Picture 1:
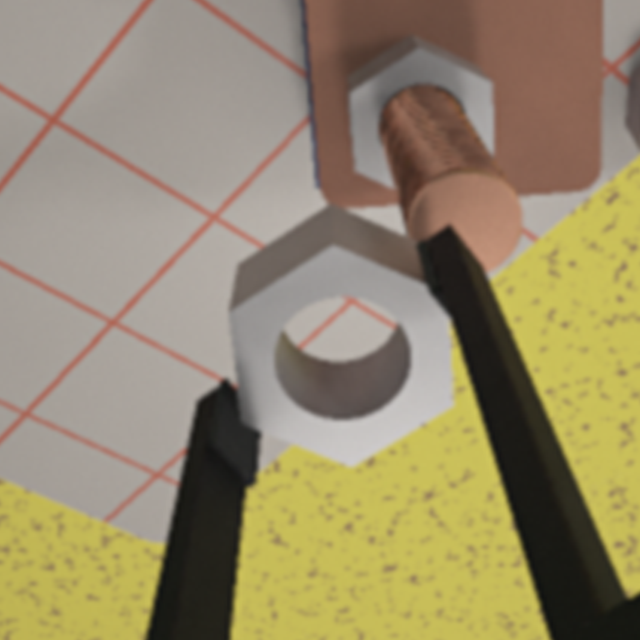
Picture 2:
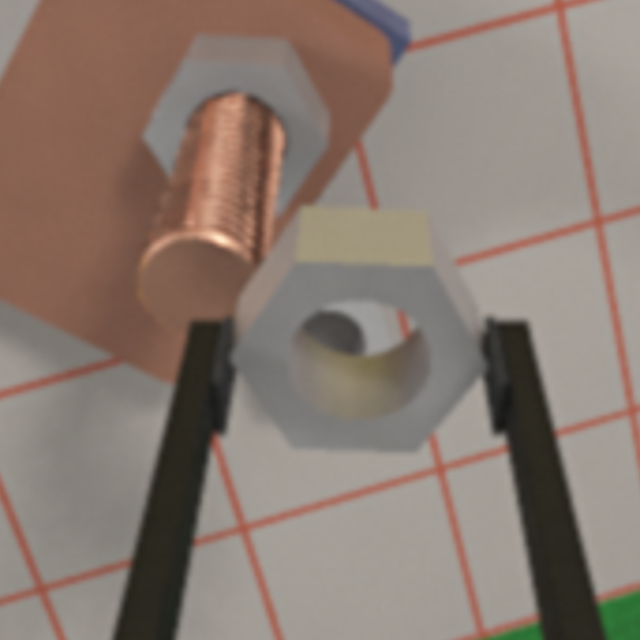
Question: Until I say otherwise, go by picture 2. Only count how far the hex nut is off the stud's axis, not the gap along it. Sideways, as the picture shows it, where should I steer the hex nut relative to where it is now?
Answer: Further left
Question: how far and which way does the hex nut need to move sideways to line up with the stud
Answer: 24.8 mm left
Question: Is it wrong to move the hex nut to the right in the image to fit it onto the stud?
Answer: Yes
